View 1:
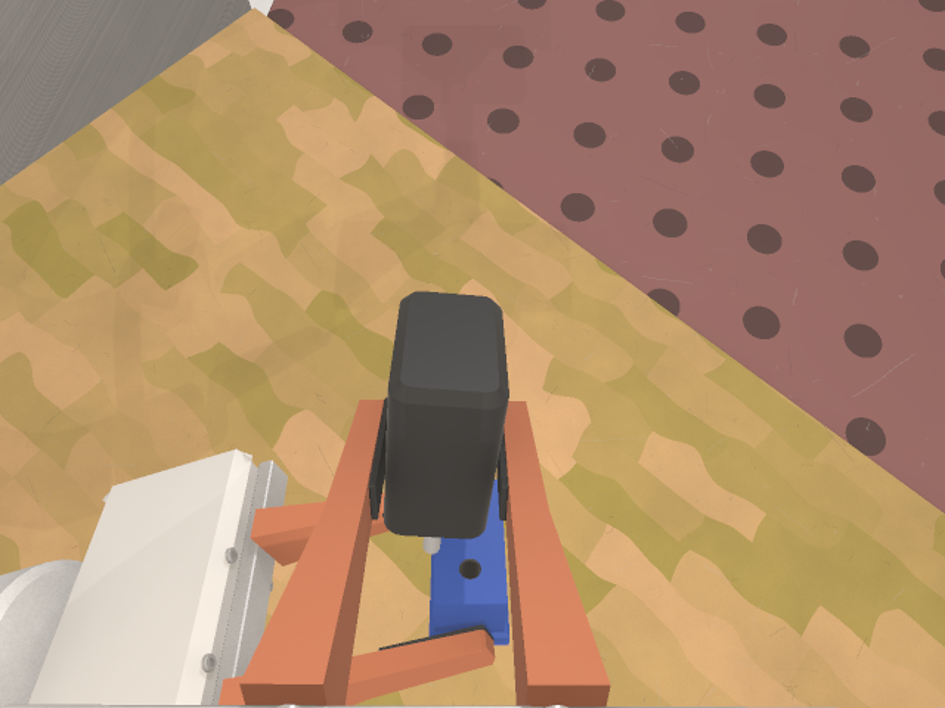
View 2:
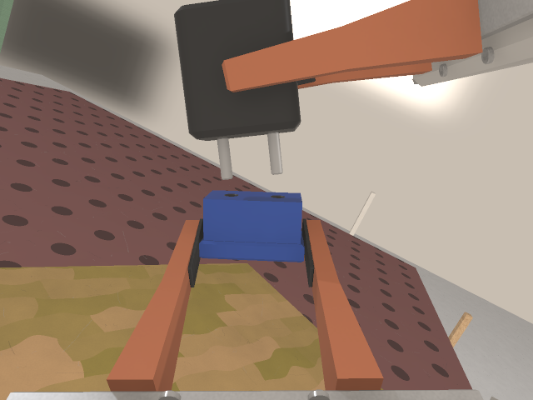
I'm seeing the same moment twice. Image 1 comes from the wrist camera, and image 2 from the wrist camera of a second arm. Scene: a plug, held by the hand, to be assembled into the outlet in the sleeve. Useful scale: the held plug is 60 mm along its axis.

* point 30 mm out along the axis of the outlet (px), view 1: (472,474)
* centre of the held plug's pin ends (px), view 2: (252,176)

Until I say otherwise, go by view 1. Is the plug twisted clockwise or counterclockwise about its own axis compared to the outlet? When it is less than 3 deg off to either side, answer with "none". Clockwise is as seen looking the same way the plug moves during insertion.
none
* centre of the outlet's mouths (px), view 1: (469,537)
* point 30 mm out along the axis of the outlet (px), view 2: (255,120)
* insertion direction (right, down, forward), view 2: [-0.02, 0.98, 0.21]
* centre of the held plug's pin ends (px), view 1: (432,518)
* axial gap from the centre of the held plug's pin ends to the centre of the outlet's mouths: 9 mm

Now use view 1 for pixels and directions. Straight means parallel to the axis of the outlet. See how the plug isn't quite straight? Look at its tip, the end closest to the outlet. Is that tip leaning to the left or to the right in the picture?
Left
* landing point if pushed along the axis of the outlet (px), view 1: (433,536)
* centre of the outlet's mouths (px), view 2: (254,195)
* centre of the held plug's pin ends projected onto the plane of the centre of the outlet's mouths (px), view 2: (251,201)

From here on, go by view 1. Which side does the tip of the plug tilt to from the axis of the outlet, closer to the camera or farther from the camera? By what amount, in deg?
8 deg closer
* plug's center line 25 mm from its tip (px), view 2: (244,109)
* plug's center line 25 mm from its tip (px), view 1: (439,452)

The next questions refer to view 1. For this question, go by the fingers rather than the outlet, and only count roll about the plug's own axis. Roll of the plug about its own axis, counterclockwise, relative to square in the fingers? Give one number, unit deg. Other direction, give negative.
0

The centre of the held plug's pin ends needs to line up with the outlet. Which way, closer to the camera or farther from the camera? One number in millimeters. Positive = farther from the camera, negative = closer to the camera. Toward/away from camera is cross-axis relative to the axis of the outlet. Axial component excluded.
0

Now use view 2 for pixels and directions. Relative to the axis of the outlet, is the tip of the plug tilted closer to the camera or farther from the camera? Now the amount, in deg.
5 deg closer

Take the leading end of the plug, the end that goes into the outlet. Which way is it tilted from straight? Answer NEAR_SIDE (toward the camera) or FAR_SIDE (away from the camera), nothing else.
NEAR_SIDE
